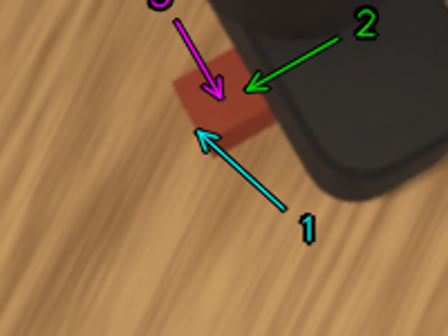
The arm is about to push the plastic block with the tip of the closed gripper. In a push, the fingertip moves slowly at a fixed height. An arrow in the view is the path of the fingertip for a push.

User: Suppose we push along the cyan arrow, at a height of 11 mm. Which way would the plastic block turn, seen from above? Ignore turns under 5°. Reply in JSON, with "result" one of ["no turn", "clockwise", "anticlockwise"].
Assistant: {"result": "clockwise"}
